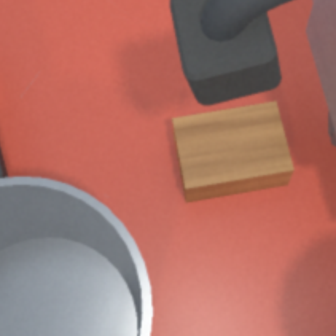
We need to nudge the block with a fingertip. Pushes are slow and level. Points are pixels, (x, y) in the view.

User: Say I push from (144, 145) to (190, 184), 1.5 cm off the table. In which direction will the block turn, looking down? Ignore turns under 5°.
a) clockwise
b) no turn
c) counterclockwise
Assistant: c
